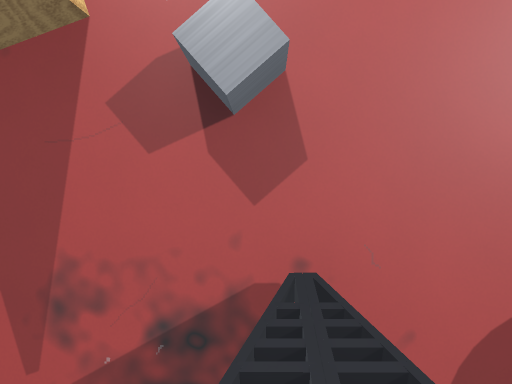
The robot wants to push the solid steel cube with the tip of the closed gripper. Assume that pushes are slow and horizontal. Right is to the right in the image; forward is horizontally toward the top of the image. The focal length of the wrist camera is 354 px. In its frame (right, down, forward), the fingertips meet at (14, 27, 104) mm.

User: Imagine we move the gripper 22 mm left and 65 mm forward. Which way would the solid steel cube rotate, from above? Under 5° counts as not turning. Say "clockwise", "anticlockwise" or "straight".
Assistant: clockwise
